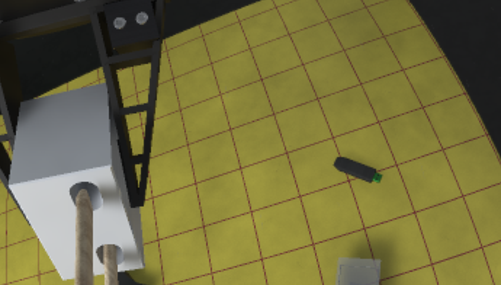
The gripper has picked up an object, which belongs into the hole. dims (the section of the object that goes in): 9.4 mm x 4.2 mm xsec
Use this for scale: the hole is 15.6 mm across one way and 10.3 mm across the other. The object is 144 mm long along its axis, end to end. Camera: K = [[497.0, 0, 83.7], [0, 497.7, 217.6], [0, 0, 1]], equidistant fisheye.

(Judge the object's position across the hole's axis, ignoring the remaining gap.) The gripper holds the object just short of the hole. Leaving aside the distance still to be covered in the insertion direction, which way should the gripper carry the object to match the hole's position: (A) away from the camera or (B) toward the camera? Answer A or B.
A
